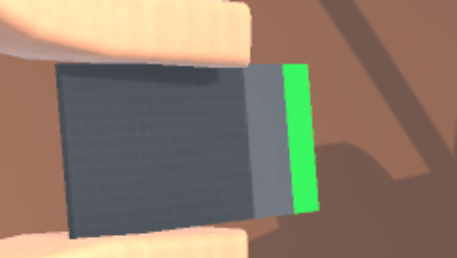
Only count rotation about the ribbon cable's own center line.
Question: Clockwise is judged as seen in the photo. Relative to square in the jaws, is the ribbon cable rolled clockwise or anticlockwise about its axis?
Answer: Anticlockwise
